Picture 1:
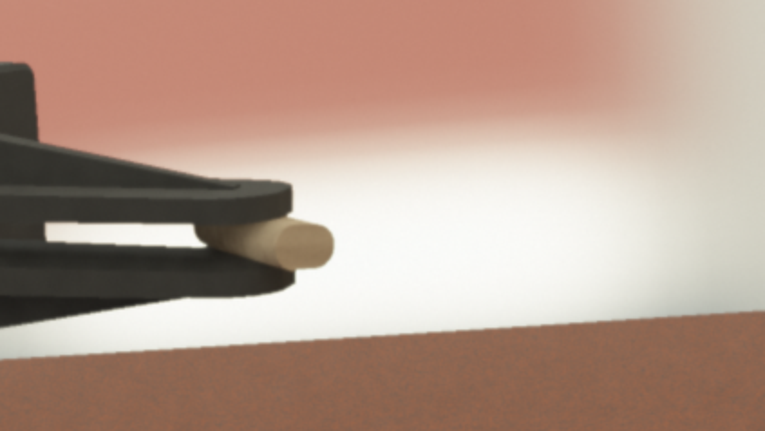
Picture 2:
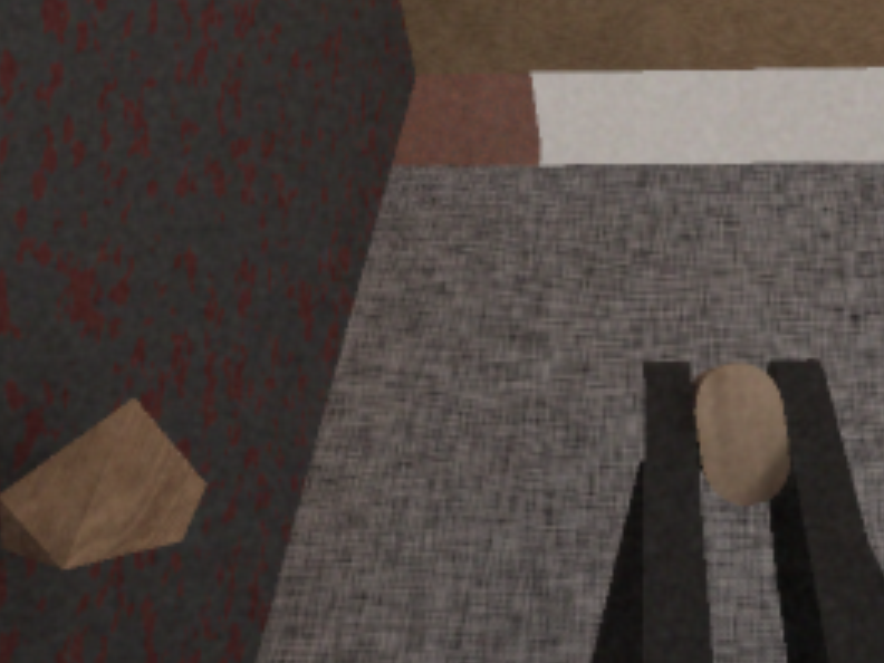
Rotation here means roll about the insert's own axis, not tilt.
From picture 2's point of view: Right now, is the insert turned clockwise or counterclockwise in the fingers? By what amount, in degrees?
Counterclockwise, 5 deg

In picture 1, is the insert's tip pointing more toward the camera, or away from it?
Toward
